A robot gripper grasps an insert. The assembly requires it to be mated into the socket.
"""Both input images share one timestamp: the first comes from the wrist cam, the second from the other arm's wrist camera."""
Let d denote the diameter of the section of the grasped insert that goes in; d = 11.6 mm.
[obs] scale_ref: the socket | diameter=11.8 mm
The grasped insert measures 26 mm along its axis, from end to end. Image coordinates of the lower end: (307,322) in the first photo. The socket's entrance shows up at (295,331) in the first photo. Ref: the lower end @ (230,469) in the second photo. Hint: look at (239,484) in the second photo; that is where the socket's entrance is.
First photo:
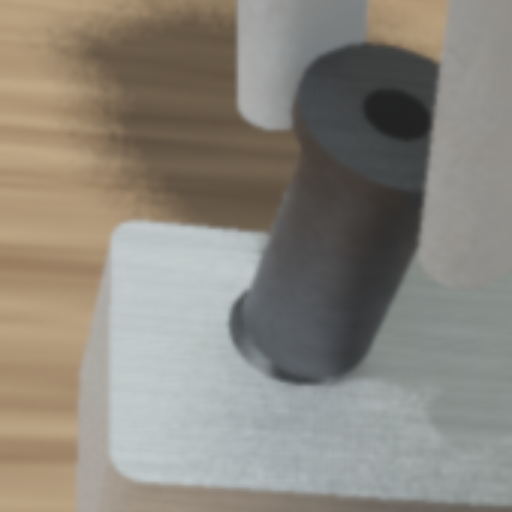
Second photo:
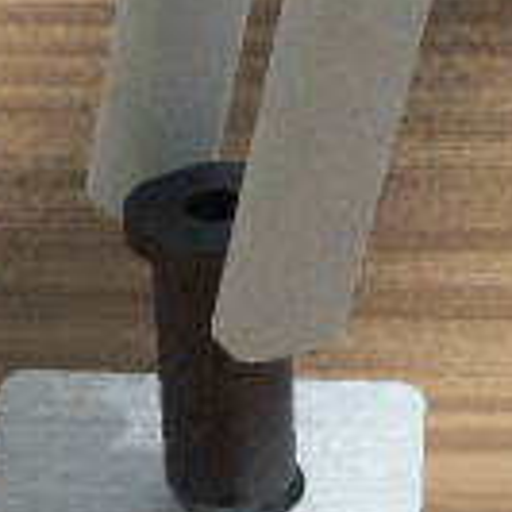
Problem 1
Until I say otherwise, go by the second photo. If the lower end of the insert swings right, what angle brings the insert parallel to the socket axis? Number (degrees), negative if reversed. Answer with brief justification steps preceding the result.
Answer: Lower end at (230,469)
20 mm back along its center line: (221,269)
If it were straight, that would be at (227,274)
The difference has a component of 5.9 px left
At about 12.14 px/mm, that's 5.9 / 12.14 = 0.5 mm
Its back end leans asin(0.5 / 20) = 1° that way, so its lower end points right
Answer: -1
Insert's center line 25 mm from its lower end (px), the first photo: (394,121)
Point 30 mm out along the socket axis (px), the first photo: (385,73)
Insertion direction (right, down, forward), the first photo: [-0.24, 0.73, 0.63]
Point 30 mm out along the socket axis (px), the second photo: (235,183)
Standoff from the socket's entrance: 1.4 mm
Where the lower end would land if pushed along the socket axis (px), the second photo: (230,482)
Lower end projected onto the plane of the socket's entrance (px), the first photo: (304,333)
